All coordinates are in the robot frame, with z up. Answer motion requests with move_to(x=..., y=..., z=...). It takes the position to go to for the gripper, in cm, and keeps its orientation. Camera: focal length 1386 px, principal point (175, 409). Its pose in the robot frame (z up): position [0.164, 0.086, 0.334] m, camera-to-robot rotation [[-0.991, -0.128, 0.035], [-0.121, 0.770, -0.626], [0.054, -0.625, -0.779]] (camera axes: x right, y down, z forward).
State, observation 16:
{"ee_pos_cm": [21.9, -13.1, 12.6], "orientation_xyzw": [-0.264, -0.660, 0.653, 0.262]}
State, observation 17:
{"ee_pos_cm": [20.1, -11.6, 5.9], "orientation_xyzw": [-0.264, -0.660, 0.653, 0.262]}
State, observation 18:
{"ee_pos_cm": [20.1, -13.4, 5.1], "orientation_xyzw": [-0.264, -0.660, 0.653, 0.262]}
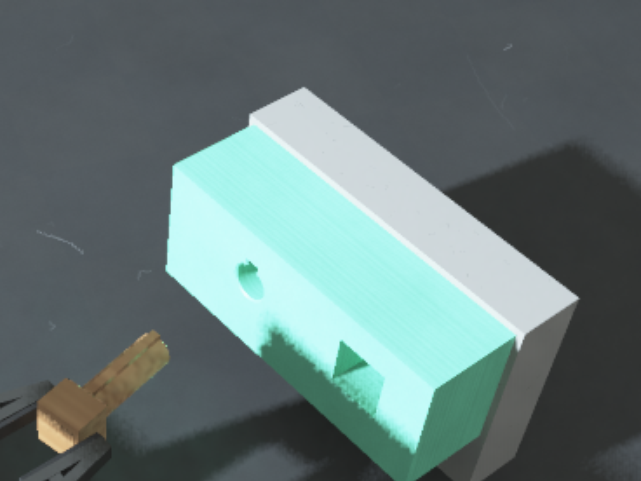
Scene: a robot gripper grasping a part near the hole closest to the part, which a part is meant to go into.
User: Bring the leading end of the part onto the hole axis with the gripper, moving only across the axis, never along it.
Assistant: move_to(x=20.4, y=-13.7, z=5.0)
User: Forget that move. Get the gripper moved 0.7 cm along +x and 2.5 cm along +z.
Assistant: move_to(x=20.8, y=-13.4, z=7.6)
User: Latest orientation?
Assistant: [-0.264, -0.660, 0.653, 0.262]
